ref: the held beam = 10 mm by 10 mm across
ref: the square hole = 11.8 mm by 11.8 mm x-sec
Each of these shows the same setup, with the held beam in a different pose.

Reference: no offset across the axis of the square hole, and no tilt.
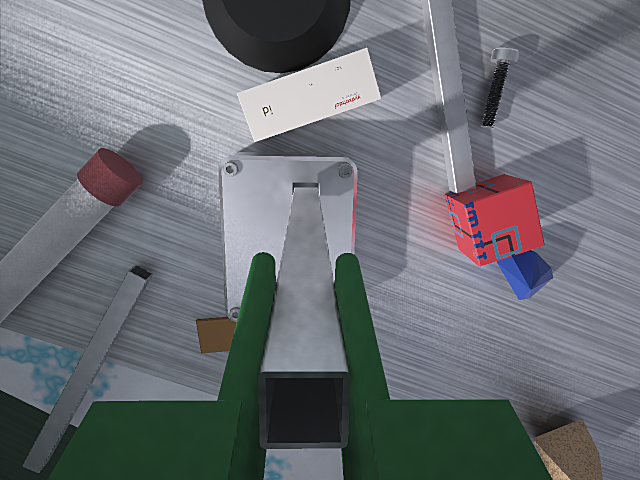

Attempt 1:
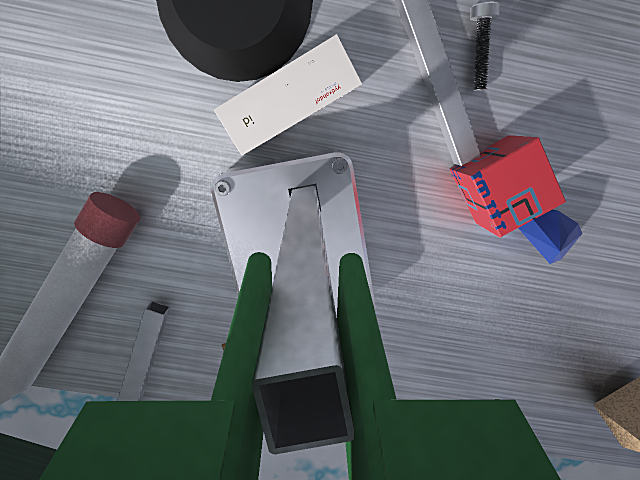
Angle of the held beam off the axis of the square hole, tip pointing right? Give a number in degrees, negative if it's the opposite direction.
0
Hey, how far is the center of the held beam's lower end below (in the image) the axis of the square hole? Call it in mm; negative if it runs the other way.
0
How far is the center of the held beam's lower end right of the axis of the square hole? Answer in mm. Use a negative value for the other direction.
0
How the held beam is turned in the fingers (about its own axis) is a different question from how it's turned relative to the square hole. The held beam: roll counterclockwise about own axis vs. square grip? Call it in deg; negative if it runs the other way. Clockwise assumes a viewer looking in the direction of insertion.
11
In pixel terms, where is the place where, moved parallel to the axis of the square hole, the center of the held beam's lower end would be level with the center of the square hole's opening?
[305, 199]

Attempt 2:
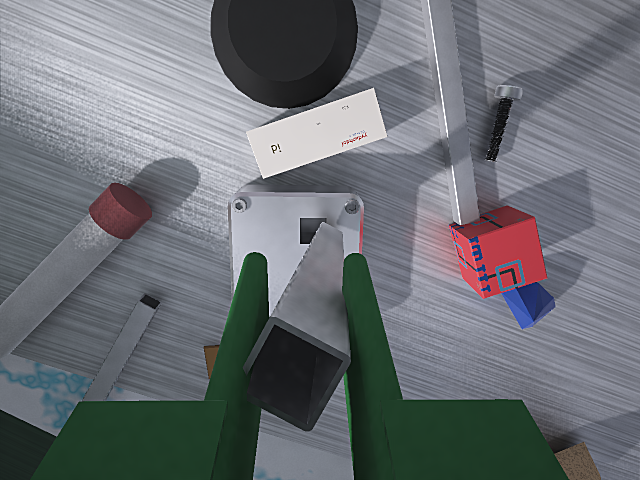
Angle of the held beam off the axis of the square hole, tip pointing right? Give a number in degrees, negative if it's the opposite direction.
4
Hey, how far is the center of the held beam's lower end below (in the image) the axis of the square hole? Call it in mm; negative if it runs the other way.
0
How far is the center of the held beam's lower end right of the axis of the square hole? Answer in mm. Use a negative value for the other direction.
6
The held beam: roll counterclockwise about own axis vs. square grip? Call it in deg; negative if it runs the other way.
-27
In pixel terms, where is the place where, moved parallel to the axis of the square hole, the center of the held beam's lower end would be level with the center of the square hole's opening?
[326, 232]

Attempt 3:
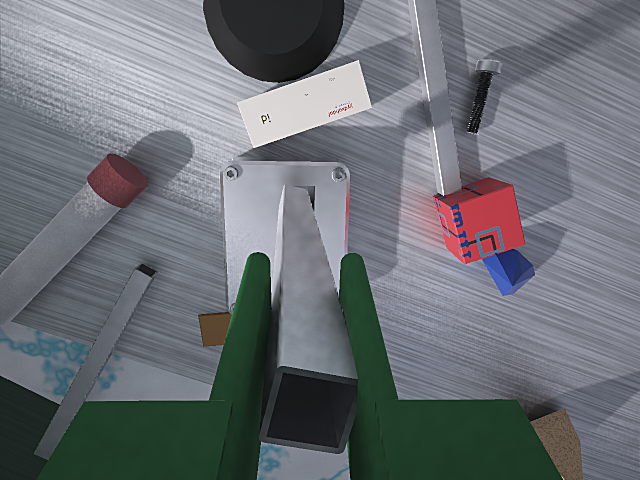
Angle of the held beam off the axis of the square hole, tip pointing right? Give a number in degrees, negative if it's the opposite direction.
-2
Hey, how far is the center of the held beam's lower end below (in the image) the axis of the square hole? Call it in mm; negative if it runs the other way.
-4
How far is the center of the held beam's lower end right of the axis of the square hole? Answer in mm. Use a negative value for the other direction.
-3
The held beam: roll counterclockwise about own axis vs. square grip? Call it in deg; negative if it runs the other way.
-13
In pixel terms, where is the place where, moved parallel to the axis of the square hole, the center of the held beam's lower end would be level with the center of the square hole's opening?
[294, 190]

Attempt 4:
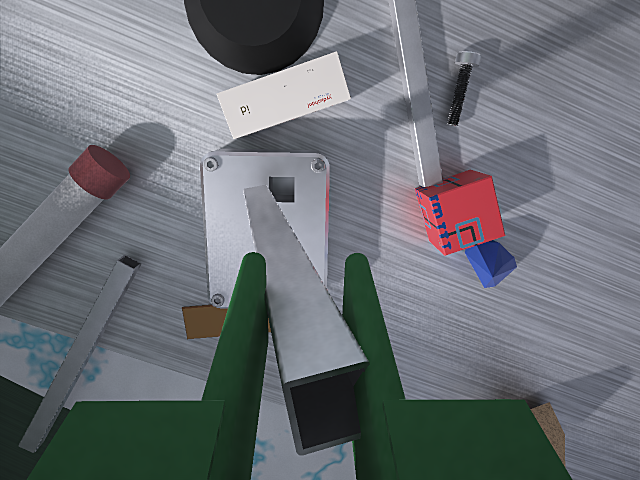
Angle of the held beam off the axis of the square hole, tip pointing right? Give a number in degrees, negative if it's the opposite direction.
-10
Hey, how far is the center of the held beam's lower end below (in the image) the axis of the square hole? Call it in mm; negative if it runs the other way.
0
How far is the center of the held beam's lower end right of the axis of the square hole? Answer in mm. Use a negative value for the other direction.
-9
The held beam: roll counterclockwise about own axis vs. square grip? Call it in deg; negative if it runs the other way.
10
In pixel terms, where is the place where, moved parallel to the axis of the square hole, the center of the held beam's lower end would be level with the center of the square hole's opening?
[263, 189]

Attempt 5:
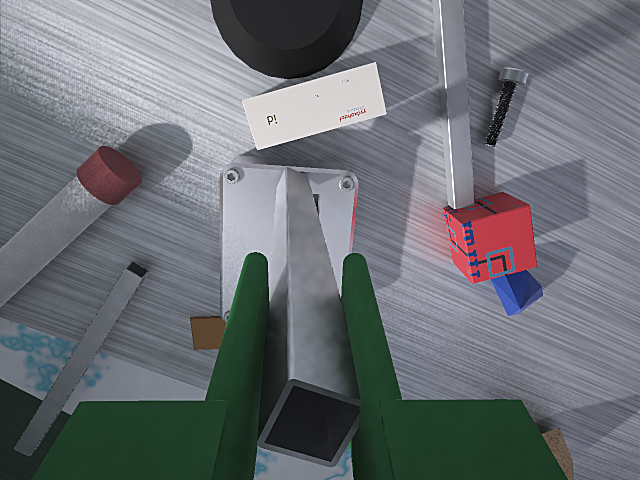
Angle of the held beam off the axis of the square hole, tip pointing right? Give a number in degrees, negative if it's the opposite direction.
-3
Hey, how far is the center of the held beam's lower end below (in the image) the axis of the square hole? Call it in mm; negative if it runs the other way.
-12
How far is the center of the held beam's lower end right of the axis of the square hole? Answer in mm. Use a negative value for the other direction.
-5
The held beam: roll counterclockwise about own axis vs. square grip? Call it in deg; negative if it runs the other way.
-23
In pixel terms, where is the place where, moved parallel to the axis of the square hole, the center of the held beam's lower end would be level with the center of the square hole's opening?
[292, 179]

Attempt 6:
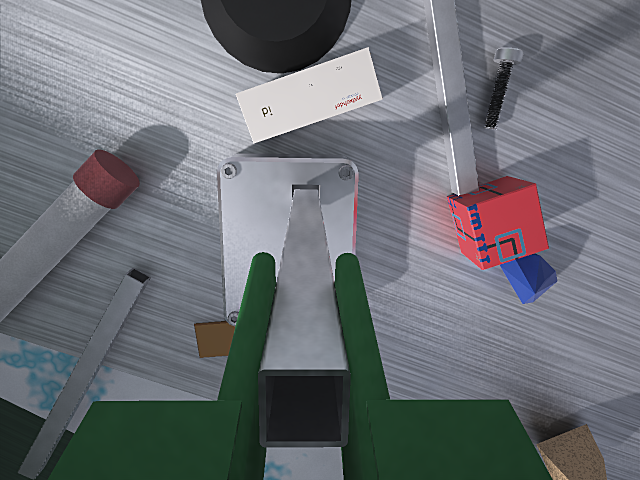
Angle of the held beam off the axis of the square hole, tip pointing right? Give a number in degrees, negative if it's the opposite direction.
0
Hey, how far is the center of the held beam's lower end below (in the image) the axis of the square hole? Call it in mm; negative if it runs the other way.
0
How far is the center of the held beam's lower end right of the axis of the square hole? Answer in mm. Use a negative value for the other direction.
0
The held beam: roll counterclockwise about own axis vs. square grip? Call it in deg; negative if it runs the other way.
0
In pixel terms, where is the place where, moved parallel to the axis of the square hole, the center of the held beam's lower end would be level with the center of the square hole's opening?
[306, 199]

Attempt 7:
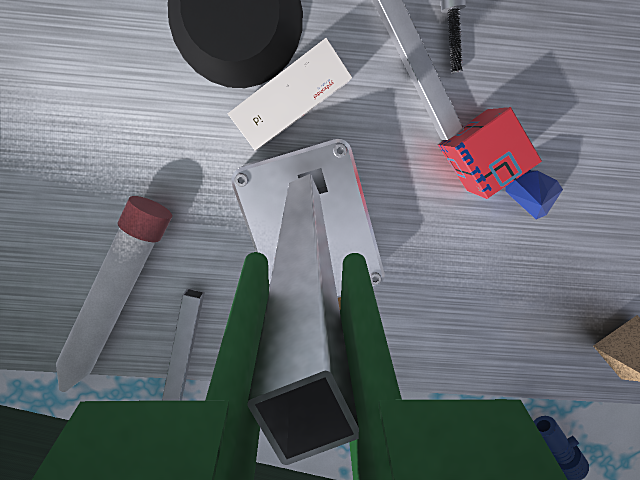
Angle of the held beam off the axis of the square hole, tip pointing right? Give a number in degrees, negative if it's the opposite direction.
-1
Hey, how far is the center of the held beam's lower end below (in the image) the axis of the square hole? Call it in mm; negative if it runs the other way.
-1
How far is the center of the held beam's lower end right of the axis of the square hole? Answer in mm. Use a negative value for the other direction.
-4
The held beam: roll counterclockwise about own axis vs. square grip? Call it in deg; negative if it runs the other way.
24
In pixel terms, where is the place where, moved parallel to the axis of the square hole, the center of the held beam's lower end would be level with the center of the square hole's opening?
[304, 180]
